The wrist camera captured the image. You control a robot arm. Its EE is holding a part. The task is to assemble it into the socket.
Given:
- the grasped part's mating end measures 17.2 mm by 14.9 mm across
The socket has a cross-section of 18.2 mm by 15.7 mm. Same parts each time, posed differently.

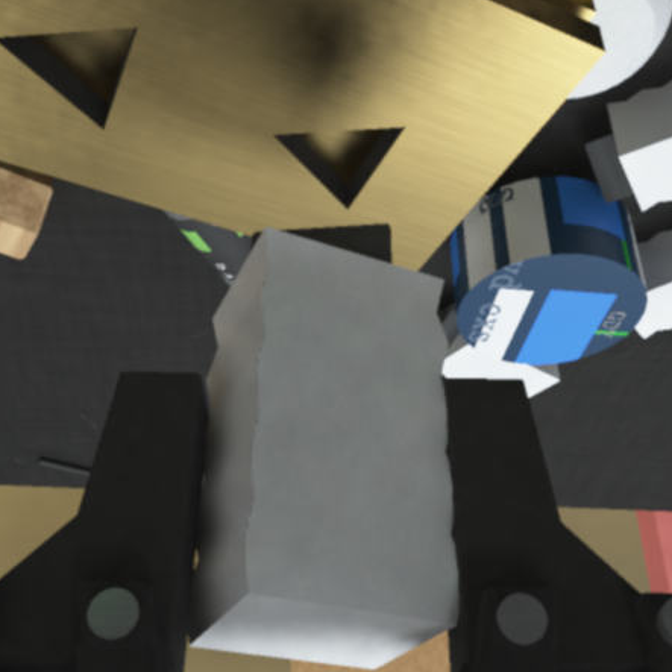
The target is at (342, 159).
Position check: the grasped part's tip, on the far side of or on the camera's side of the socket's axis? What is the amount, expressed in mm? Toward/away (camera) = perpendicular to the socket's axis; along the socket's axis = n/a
camera's side, 1.2 mm

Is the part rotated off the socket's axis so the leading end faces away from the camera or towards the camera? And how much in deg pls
0°

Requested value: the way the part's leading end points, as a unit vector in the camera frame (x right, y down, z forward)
[0.00, -0.83, 0.55]

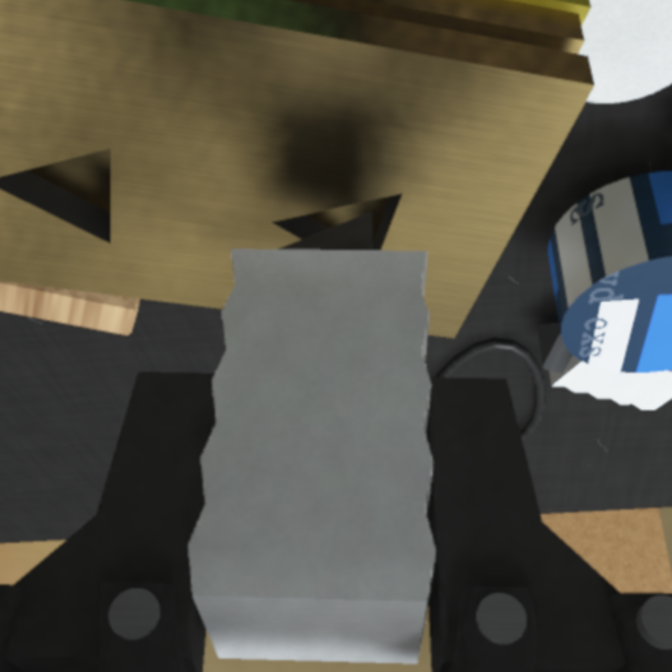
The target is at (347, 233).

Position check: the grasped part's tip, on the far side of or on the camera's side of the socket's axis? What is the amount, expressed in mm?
camera's side, 2.7 mm

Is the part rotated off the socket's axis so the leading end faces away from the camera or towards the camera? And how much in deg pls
away, 2°

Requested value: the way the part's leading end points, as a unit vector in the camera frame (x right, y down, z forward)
[0.03, -0.81, 0.59]

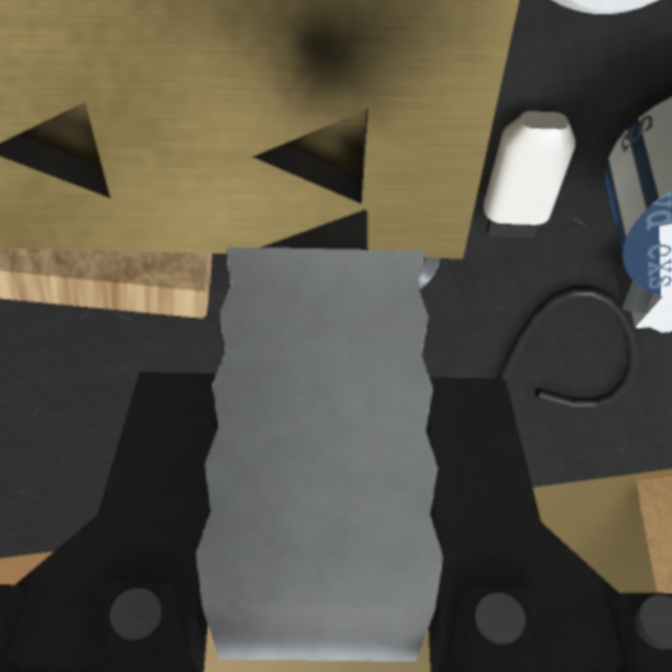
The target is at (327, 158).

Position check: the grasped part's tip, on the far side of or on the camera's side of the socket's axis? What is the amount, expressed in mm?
0.0 mm

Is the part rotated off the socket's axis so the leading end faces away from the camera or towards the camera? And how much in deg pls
0°

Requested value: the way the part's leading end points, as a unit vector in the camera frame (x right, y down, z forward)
[0.00, -0.83, 0.55]

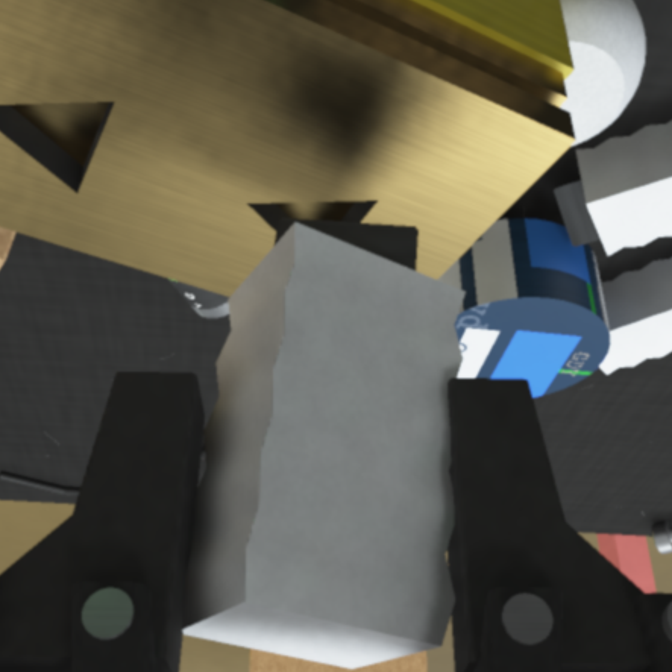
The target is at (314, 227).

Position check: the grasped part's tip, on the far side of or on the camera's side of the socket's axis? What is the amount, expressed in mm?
camera's side, 9.1 mm

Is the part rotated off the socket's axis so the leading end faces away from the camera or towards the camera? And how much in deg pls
towards, 4°

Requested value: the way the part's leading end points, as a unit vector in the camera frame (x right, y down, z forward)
[0.09, -0.87, 0.49]

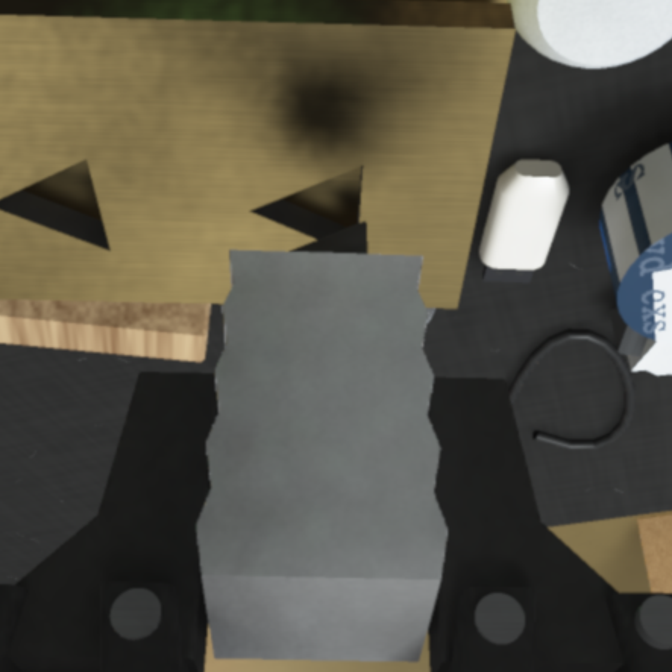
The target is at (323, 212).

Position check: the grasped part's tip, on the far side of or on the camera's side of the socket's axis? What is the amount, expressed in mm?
camera's side, 2.6 mm

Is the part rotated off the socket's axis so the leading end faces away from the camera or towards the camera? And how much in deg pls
away, 5°

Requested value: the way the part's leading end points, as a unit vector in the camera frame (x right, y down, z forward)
[0.00, -0.75, 0.66]

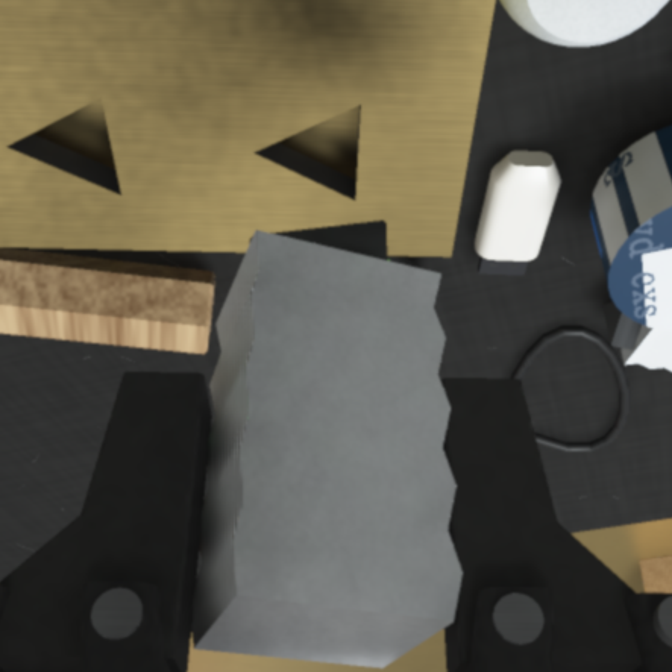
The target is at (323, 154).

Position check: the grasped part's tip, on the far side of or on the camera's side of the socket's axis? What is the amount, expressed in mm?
camera's side, 4.6 mm

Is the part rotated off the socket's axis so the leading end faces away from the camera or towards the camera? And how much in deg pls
towards, 5°

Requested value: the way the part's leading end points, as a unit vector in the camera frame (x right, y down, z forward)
[0.00, -0.83, 0.55]

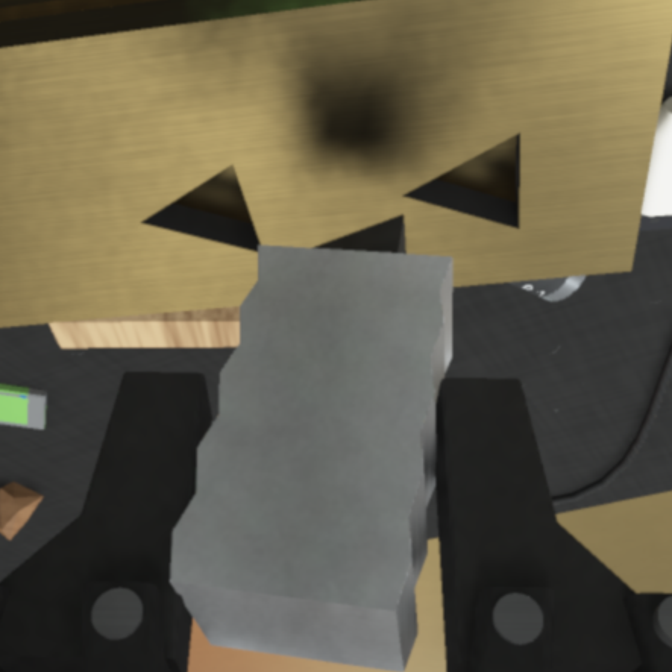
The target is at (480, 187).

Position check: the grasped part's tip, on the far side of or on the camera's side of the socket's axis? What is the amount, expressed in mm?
far side, 0.4 mm

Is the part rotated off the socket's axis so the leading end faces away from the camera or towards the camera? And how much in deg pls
away, 2°

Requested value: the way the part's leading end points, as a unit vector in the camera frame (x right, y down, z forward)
[0.17, -0.81, 0.57]

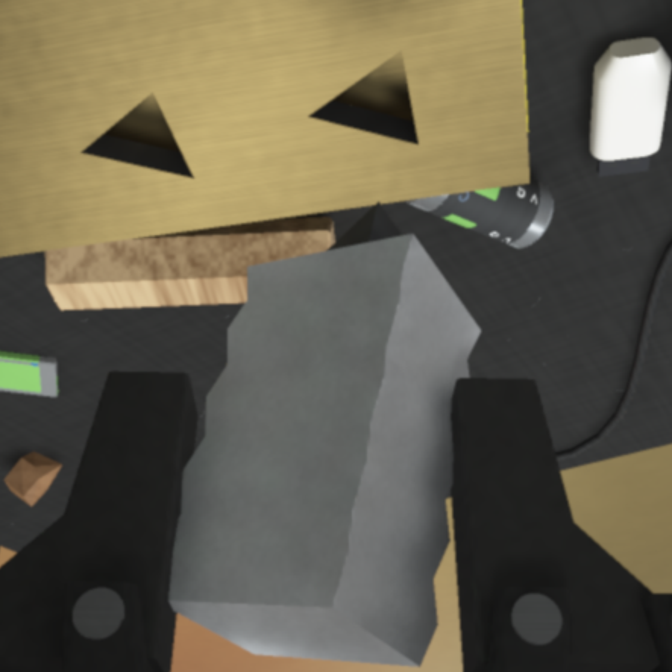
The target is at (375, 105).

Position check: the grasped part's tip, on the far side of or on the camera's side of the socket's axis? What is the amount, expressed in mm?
camera's side, 2.9 mm

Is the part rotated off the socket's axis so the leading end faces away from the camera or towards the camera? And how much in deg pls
towards, 2°

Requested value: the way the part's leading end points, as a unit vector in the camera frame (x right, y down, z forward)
[0.20, -0.84, 0.50]
